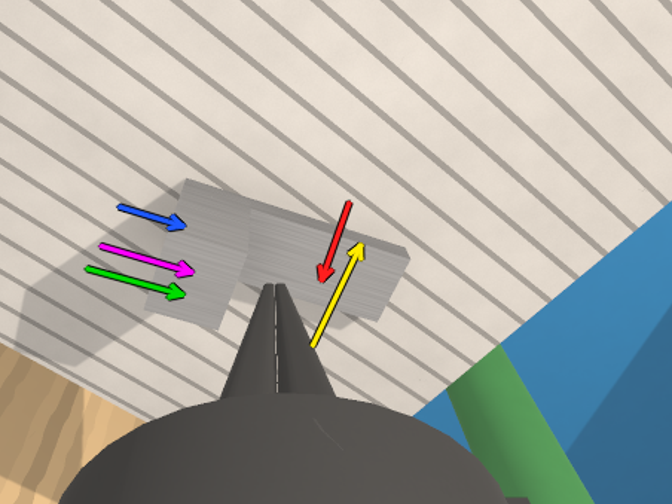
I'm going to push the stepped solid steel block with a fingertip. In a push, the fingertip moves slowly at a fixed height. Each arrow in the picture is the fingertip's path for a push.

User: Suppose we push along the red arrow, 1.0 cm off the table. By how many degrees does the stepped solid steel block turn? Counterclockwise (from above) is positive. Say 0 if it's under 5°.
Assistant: -30
